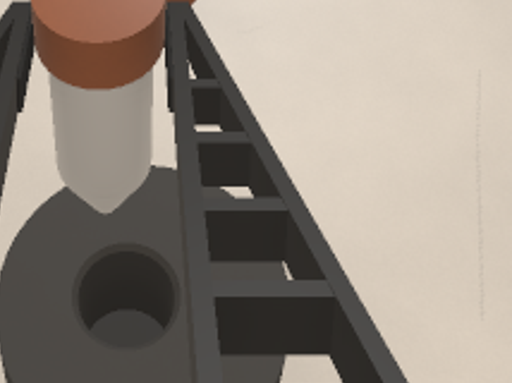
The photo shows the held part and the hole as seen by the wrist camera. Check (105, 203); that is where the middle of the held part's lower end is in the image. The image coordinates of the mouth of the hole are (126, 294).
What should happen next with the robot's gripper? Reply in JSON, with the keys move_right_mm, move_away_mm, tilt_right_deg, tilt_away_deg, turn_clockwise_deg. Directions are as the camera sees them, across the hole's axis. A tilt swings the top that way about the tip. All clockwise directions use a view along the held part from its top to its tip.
{"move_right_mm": 3.7, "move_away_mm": -9.1, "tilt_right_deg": 0, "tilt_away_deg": 0, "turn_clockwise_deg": 0}
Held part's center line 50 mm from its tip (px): (99, 38)
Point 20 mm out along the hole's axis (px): (125, 243)
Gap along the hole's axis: 18.6 mm
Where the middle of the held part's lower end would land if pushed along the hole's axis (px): (107, 251)
